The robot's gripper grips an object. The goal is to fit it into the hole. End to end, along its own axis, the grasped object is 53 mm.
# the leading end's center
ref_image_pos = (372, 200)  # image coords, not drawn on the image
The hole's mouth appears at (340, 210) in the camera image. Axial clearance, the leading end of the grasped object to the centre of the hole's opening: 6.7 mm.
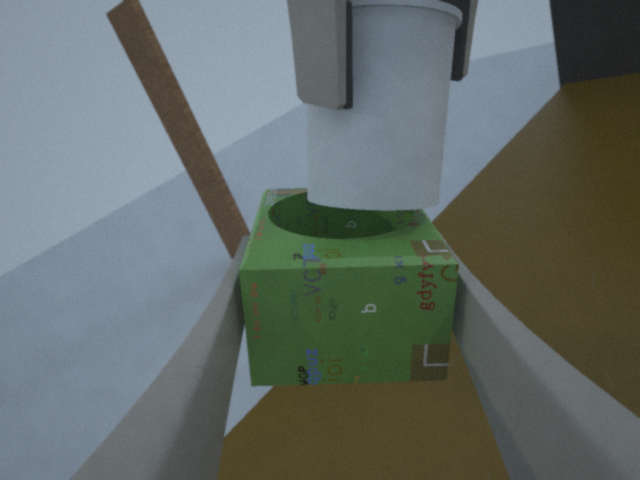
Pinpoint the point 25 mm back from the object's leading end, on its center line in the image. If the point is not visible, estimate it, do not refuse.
(375, 118)

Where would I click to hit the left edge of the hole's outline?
(269, 209)

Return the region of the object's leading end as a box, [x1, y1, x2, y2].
[308, 192, 437, 210]

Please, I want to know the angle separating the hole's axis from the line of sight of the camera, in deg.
70

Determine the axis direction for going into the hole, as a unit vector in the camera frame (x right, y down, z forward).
[0.02, 0.92, 0.40]

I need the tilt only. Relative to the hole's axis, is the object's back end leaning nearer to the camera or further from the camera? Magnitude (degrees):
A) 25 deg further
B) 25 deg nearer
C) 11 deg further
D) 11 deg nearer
C

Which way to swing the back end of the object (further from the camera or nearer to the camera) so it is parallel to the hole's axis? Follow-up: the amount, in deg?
11 deg nearer

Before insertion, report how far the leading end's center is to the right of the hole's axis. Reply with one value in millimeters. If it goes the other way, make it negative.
10.3

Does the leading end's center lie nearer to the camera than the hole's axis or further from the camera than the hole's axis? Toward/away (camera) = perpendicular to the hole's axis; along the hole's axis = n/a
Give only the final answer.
Nearer

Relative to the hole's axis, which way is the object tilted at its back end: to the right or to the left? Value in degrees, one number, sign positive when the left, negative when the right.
-1

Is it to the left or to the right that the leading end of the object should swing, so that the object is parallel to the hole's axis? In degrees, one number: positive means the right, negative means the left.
1
